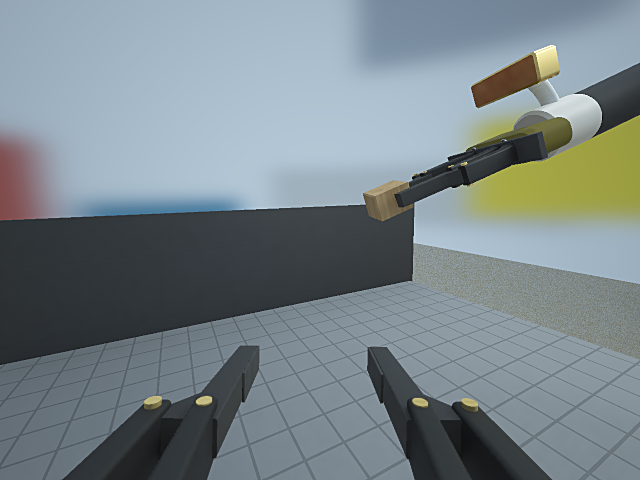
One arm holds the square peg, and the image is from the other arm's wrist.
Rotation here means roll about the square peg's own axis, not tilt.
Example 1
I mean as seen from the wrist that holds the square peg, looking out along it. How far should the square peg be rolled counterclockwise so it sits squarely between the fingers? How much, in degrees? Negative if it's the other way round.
-10
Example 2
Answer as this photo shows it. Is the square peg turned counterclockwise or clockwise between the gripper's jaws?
Clockwise
